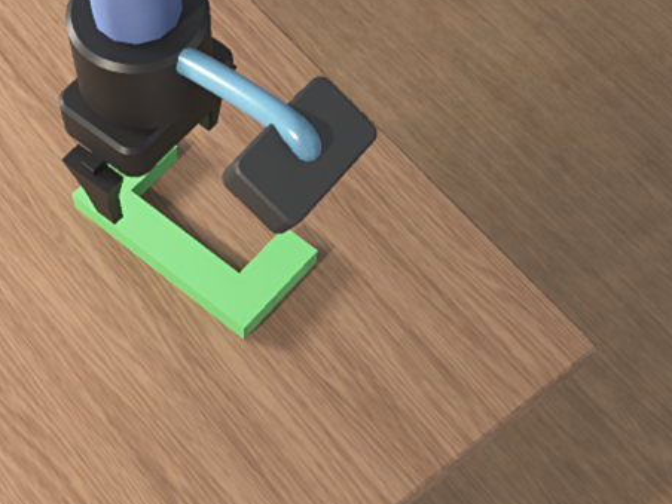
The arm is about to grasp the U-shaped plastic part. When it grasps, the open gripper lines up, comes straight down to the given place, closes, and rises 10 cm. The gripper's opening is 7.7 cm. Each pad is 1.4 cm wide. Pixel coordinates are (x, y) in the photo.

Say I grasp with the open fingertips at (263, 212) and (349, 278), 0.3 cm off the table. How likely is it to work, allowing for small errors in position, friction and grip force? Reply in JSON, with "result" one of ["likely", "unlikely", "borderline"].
{"result": "borderline"}
